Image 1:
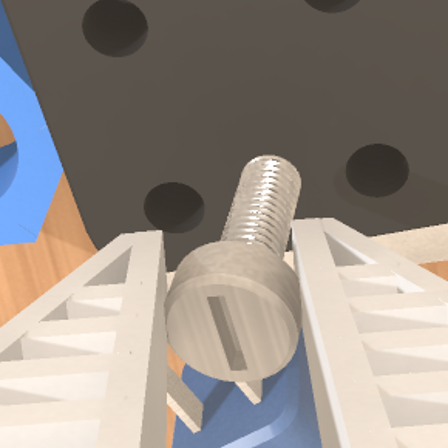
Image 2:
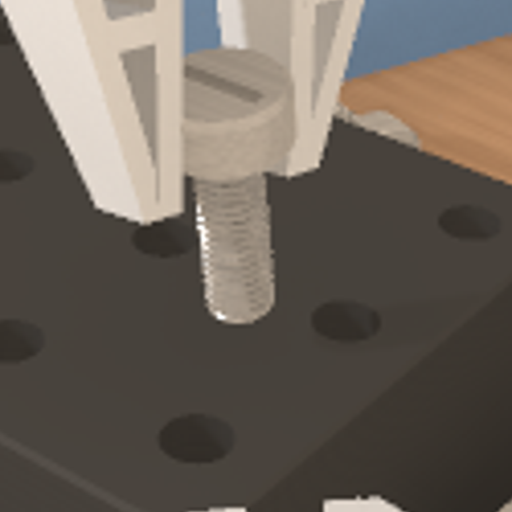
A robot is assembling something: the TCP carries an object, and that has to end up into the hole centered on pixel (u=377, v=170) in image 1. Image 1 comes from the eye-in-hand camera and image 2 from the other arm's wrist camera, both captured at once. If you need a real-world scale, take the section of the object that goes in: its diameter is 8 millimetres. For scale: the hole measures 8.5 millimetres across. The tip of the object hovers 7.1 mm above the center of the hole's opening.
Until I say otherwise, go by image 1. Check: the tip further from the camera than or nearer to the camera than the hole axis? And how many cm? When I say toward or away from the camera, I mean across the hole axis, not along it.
Nearer, 0.35 cm
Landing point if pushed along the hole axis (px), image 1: (273, 150)
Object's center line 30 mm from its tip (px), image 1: (227, 333)
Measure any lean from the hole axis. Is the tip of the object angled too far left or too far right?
Too far right
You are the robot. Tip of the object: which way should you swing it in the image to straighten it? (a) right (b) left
b
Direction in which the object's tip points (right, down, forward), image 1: [0.19, -0.49, 0.85]
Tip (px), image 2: (240, 301)
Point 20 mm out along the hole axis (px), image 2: (355, 178)
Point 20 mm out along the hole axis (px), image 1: (384, 260)
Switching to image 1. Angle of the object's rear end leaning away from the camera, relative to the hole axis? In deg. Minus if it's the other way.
+1
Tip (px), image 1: (271, 179)
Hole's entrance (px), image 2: (346, 320)
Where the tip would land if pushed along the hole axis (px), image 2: (239, 351)
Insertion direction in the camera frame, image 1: [0.06, -0.47, 0.88]
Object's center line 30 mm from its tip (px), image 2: (220, 84)
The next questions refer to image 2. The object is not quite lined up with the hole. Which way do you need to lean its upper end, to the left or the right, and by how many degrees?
To the right, 5°
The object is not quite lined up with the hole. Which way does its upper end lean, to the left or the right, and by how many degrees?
To the left, 5°
